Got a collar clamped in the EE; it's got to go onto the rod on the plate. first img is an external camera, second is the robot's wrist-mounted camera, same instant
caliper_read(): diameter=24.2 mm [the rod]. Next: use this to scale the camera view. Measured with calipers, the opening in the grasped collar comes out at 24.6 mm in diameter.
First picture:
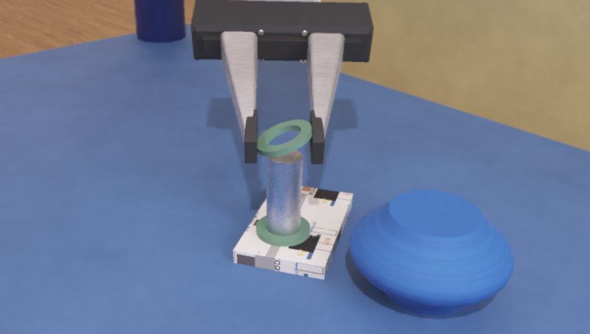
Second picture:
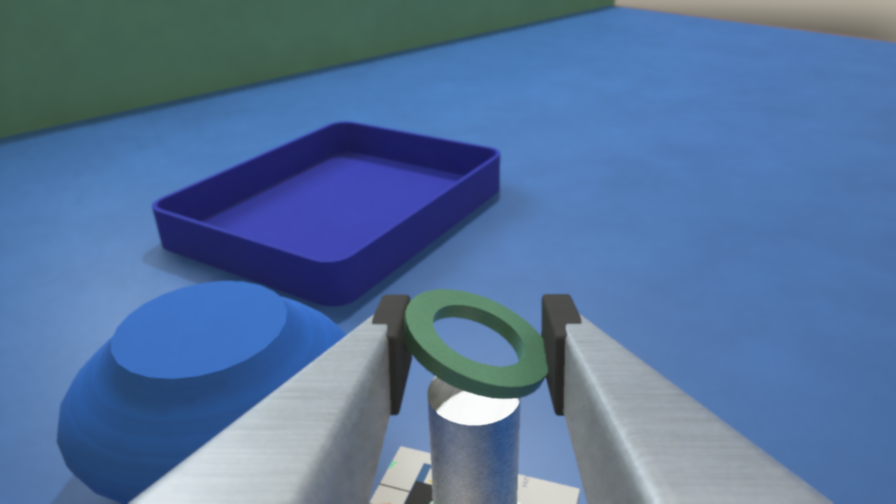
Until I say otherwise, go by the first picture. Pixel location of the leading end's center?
[285, 140]
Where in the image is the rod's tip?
[284, 155]
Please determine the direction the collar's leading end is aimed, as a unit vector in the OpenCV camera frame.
[0.33, 0.82, 0.47]
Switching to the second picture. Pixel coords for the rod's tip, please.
[473, 391]
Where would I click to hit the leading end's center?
[473, 347]
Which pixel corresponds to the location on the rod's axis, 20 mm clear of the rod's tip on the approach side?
[473, 328]
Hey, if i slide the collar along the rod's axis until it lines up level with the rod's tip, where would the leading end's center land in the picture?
[473, 385]
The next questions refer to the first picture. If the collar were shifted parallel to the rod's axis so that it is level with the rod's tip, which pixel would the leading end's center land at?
[284, 157]
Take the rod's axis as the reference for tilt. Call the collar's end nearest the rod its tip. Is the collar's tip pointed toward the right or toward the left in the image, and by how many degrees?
Toward the right, 21°
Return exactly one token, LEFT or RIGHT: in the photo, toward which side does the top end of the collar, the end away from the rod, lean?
LEFT
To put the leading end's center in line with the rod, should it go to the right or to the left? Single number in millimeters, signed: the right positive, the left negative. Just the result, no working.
-0.1
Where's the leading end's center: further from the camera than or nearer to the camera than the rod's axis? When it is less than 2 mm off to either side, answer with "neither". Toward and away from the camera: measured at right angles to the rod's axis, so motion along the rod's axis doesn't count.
nearer
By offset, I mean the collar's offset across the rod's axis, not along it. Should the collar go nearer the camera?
No
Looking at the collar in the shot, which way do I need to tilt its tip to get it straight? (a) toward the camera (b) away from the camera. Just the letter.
a
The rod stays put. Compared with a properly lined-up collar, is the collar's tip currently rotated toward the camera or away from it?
The tip is rotated 3° away from the camera.
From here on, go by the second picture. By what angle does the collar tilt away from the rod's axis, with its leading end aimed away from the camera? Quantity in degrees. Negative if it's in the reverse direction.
-2
